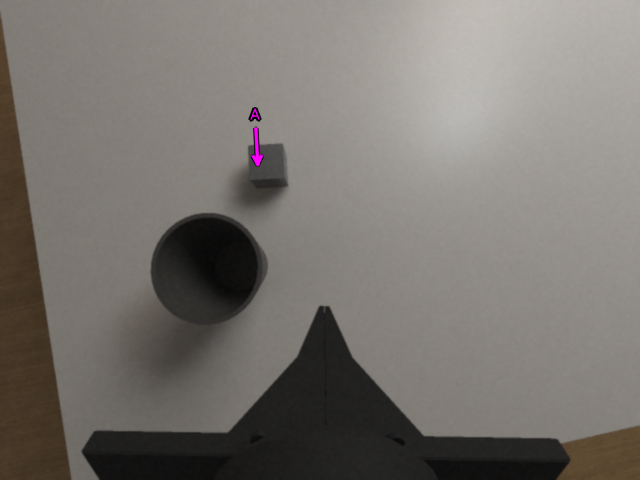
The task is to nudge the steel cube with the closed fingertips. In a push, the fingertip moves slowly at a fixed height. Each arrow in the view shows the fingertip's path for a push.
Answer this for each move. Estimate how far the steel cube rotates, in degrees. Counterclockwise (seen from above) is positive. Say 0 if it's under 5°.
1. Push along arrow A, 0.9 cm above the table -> 26
